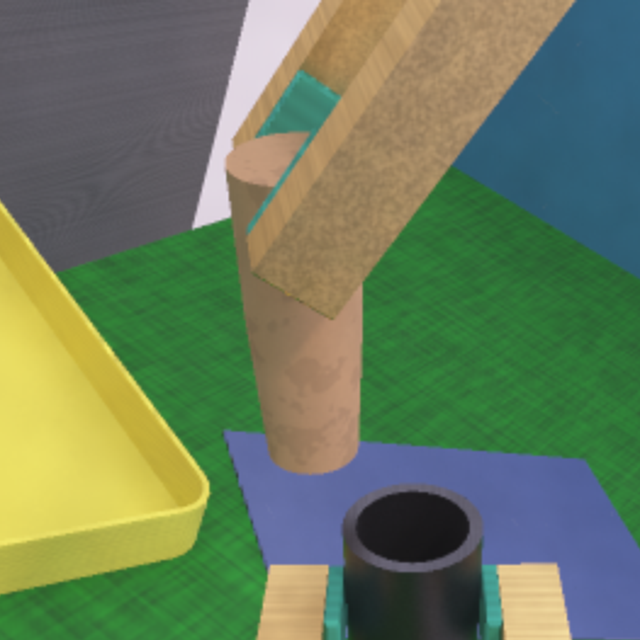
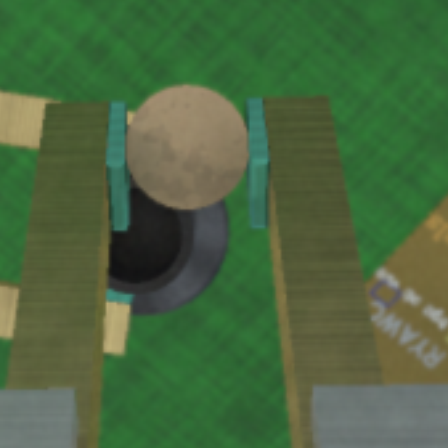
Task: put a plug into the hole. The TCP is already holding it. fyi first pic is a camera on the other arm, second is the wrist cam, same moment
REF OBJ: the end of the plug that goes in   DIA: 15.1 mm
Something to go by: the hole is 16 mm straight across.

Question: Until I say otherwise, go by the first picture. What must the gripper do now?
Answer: Move the plug 13.4 mm to the right and 7.7 mm nearer to the camera. Then guide it straight in.
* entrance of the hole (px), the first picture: (412, 525)
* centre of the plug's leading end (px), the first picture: (313, 447)
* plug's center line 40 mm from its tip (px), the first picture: (293, 169)
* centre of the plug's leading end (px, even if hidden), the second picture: (187, 157)
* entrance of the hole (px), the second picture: (134, 235)
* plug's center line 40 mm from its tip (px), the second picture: (187, 147)
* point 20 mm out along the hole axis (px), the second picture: (128, 238)
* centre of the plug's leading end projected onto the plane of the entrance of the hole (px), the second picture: (187, 159)
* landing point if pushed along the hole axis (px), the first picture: (316, 496)

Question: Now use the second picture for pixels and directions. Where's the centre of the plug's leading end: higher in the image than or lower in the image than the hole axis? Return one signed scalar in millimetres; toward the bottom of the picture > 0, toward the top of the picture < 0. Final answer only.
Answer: -12.6

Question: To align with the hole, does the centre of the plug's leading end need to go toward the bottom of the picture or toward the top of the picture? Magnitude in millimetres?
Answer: down, 12.6 mm
